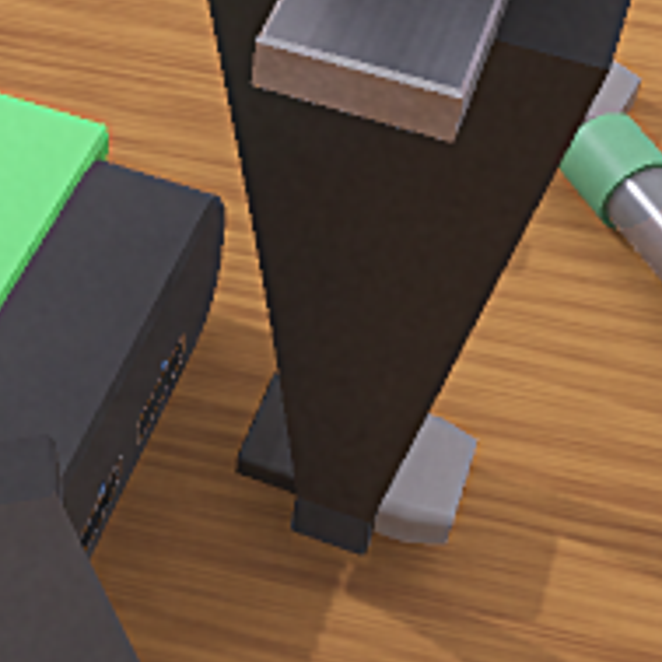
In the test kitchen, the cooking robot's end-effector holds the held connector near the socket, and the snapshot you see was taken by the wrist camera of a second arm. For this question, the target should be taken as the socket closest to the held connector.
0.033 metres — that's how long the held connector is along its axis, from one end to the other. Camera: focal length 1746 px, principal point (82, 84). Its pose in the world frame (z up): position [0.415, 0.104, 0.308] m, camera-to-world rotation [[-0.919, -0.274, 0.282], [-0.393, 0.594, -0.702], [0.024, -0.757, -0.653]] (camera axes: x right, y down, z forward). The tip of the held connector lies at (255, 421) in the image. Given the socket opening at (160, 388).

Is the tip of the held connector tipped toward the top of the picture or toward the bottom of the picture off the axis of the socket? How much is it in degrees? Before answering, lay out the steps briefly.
Tip at (255, 421)
30 mm back along its center line: (442, 485)
If it were straight, that would be at (442, 485)
The difference has a component of 0.6 px toward the top of the picture
At about 6.65 px/mm, that's 0.6 / 6.65 = 0.1 mm
Its rear end leans asin(0.1 / 30) = 0° that way
Answer: 0 degrees
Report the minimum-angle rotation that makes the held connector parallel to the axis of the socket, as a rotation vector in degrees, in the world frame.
[0, 0, 0]
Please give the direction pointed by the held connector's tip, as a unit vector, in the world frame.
[1.00, 0.00, 0.00]
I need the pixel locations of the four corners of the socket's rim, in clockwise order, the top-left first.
(183, 335), (181, 357), (137, 443), (139, 421)
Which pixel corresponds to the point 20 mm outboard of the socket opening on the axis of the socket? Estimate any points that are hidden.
(280, 430)
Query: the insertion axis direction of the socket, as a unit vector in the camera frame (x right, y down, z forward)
[-0.92, -0.27, 0.28]
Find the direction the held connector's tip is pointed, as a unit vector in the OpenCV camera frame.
[-0.92, -0.27, 0.28]
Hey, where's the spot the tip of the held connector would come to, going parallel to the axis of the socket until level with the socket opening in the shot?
(160, 388)
